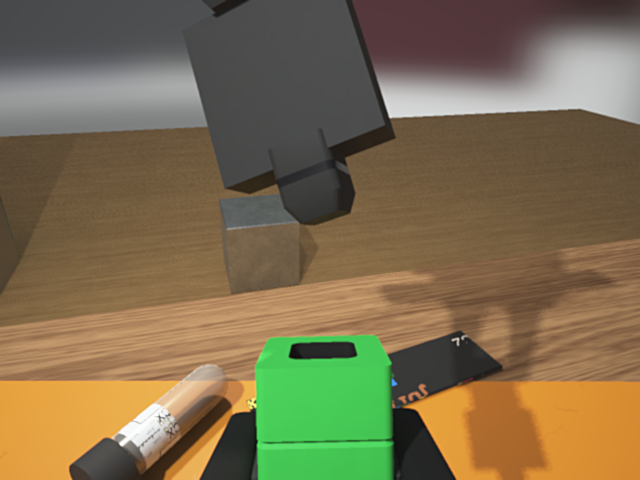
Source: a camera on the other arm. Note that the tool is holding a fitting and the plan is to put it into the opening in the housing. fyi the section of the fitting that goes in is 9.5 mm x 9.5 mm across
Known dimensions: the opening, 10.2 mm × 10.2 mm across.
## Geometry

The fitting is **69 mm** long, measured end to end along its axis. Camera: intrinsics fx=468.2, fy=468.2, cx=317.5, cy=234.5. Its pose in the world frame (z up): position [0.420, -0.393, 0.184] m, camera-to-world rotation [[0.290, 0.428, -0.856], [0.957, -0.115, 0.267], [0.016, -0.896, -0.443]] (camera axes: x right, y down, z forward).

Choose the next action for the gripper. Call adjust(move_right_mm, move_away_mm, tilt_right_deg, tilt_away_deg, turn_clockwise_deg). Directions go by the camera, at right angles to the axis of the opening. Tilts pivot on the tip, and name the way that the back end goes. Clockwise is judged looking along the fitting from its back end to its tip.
adjust(-1.0, 1.3, 15, -8, -19)
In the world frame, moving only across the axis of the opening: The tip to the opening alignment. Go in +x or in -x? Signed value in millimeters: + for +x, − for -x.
-1.4
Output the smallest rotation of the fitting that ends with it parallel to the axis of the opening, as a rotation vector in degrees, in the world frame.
[-10, 11, -6]
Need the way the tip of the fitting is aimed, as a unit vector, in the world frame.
[0.59, 0.12, -0.80]
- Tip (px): (326, 218)
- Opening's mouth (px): (322, 349)
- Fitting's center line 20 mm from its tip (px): (290, 97)
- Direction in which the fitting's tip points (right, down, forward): [0.28, 0.95, -0.12]
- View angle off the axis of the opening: 76°
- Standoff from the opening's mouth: 20.3 mm
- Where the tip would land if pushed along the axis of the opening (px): (329, 351)
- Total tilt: 17°
